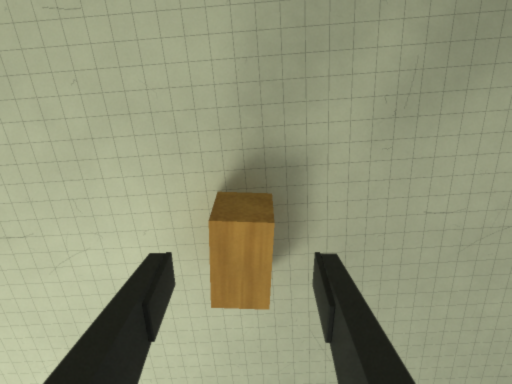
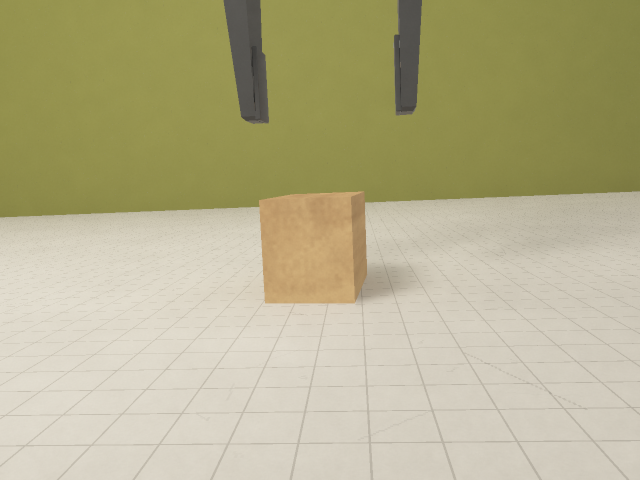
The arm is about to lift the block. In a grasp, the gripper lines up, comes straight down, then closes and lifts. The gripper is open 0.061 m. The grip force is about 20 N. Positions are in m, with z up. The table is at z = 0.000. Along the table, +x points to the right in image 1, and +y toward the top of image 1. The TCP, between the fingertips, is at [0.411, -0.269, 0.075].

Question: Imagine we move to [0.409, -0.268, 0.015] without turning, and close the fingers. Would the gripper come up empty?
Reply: No.

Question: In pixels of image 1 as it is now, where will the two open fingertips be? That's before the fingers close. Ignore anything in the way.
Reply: [193, 208] and [294, 208]

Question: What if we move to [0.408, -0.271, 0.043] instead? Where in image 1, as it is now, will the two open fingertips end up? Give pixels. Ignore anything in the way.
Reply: [182, 236] and [297, 236]

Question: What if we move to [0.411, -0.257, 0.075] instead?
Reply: [171, 245] and [315, 245]
